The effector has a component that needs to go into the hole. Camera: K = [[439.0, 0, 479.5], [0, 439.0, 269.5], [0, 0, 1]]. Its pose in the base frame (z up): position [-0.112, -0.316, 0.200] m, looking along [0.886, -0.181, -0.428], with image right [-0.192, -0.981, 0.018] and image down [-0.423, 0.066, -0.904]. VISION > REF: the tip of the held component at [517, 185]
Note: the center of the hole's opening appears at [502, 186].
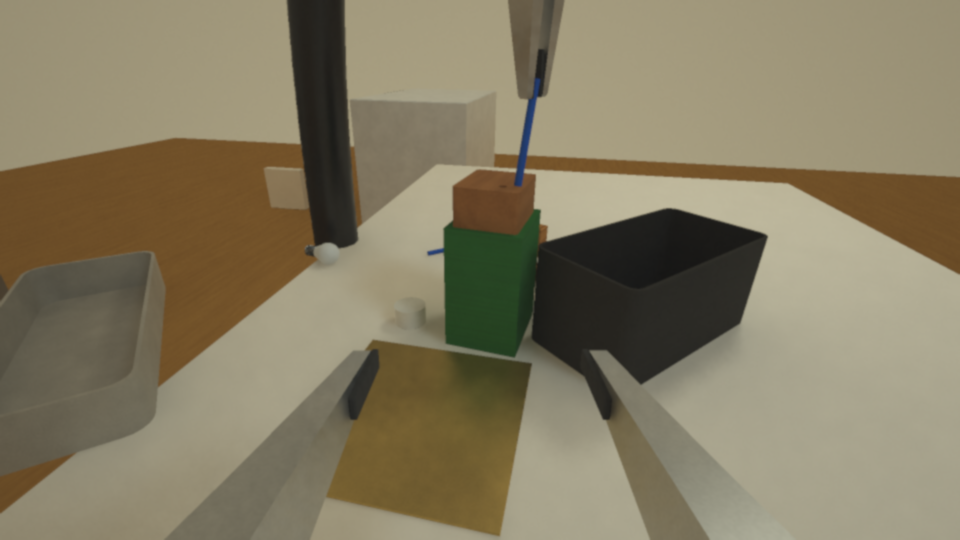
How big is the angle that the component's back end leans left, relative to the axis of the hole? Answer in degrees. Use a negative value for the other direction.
-6.8

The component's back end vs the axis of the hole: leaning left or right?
right

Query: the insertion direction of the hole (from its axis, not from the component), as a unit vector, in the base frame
[0.00, 0.00, -1.00]

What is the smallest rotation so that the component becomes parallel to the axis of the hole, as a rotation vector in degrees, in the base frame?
[-8, -5, 0]

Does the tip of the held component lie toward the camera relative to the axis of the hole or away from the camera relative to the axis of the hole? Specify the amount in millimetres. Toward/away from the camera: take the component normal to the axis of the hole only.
Unclear from this view: somewhere between 6.0 mm toward and 6.0 mm away. I'd look again from closer, or from another side.
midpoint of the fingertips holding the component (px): [532, 97]

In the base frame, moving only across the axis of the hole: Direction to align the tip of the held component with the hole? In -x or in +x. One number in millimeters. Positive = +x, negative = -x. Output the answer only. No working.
1.8
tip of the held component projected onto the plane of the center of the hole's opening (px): [517, 186]
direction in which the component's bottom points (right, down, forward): [-0.14, 0.94, 0.31]

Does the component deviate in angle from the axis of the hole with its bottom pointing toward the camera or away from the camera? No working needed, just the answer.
toward
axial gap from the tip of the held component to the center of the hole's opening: 0.6 mm

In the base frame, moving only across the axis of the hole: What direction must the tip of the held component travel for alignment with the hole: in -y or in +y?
+y
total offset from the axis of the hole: 10.0 mm
